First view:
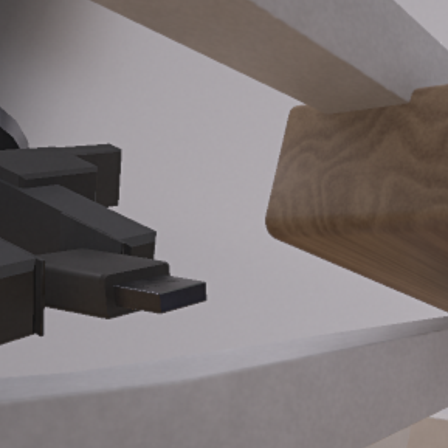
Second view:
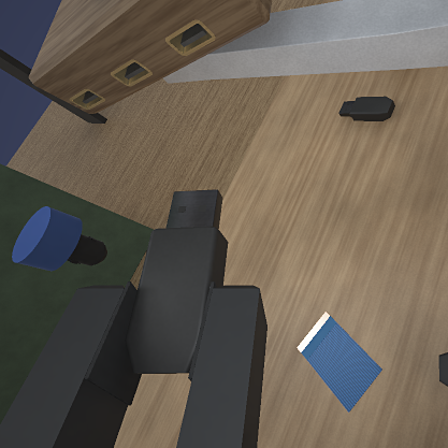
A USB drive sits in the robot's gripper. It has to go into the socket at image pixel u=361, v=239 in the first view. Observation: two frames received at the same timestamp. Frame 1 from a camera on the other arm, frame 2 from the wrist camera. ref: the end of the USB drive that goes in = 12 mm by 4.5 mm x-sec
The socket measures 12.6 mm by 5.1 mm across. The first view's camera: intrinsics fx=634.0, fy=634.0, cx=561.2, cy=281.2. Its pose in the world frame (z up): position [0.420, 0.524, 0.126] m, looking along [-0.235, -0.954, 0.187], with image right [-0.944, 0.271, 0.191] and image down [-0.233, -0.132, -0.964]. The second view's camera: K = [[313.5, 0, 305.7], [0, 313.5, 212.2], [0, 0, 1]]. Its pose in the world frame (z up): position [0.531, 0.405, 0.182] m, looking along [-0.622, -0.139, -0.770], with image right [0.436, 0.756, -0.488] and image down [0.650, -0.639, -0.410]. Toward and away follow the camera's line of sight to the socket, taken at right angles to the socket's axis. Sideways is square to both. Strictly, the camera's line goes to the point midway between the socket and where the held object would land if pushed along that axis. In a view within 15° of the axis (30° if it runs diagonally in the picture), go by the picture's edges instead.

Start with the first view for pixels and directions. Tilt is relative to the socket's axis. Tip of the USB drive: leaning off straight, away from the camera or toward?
Away
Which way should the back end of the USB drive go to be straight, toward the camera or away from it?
Away from the camera, by 7°.
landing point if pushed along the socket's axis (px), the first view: (346, 298)
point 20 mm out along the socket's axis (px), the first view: (282, 242)
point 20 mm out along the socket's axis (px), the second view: (176, 97)
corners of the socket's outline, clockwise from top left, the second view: (168, 40), (198, 22), (212, 36), (183, 53)
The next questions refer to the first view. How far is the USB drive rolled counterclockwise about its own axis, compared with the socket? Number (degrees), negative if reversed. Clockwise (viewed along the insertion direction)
-27
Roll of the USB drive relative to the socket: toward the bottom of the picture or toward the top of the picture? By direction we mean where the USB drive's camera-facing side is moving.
down
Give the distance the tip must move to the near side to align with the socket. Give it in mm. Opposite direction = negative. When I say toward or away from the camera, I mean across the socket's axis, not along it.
-4.5
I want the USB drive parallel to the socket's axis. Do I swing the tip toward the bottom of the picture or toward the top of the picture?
up
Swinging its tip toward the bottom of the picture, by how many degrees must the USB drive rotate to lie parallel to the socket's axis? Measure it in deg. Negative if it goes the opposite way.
-8
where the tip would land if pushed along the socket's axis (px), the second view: (223, 66)
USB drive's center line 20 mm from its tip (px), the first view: (111, 284)
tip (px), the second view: (198, 194)
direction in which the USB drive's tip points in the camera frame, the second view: [-0.01, -0.88, 0.47]
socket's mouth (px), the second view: (190, 38)
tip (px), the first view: (184, 297)
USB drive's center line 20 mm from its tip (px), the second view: (186, 265)
